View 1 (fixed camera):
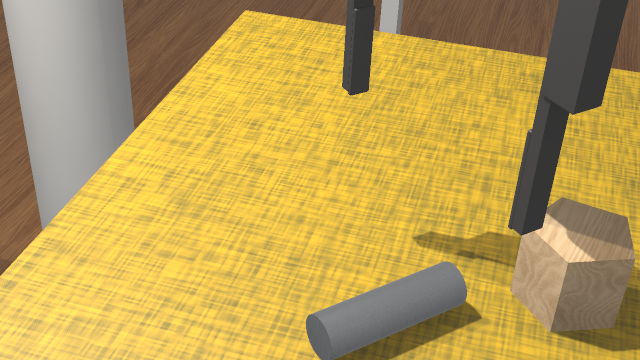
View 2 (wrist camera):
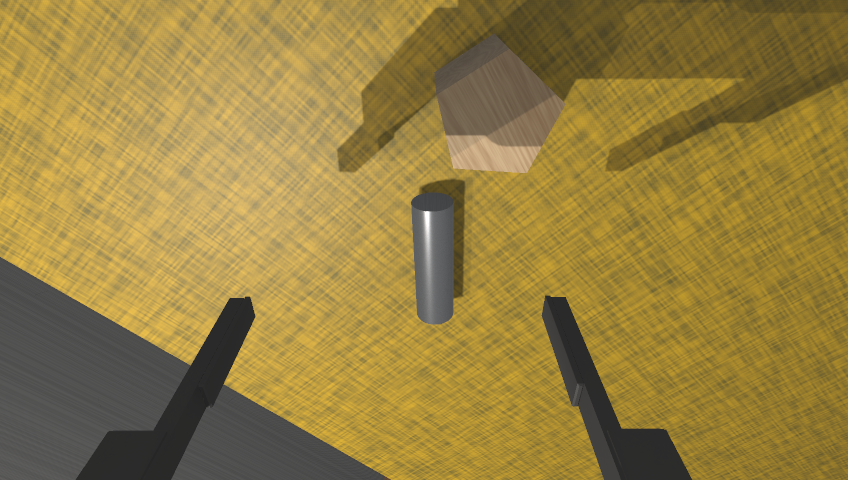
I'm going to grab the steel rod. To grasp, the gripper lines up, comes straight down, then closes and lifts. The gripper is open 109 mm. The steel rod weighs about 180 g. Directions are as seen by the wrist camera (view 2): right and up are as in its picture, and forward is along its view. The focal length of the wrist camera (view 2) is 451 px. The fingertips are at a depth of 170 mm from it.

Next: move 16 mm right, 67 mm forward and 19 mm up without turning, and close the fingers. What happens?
It's held firmly, and lifts cleanly.
